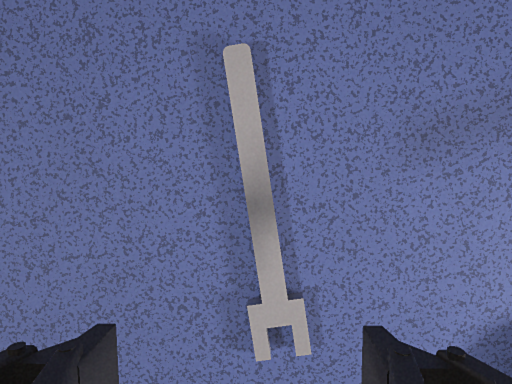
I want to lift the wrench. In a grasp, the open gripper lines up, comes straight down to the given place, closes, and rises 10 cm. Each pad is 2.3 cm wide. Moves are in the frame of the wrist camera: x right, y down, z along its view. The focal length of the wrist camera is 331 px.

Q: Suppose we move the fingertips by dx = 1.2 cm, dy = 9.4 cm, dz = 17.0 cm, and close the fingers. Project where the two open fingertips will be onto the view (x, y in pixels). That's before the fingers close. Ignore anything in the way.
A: (212, 366) and (312, 367)

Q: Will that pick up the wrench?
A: No.
